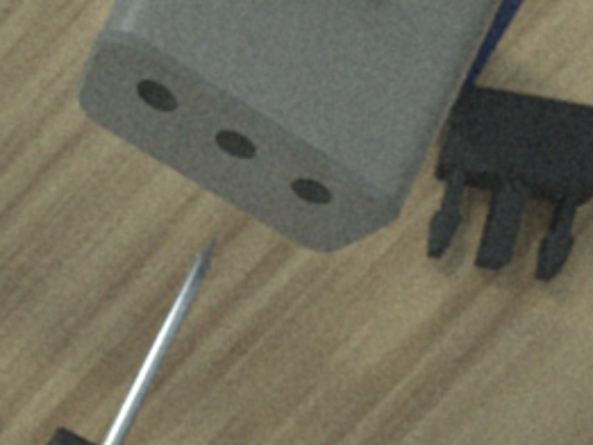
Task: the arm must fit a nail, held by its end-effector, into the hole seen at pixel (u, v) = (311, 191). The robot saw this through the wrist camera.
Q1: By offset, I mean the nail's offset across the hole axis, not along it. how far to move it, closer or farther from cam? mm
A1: closer, 13.3 mm
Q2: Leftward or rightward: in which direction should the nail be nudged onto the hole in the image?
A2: Rightward
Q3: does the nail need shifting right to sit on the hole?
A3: yes
